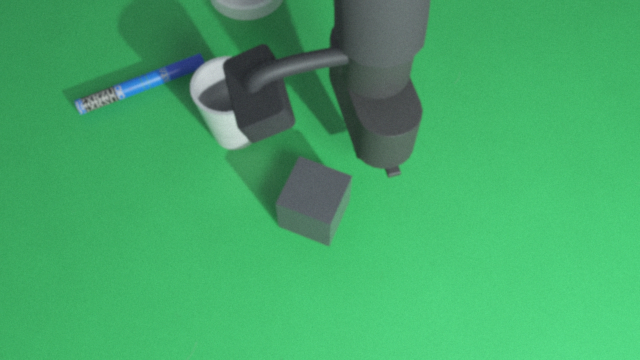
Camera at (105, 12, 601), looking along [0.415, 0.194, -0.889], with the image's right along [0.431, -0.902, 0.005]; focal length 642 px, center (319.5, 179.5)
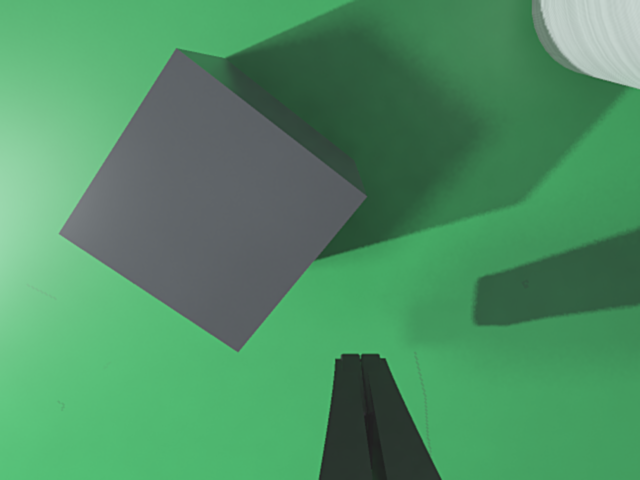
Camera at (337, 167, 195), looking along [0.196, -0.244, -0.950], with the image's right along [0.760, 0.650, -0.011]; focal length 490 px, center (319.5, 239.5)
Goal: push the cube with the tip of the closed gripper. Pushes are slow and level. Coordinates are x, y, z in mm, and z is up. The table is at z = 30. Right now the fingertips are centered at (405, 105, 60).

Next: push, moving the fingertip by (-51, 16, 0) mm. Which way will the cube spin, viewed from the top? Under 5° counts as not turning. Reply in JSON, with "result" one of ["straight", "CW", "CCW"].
{"result": "straight"}
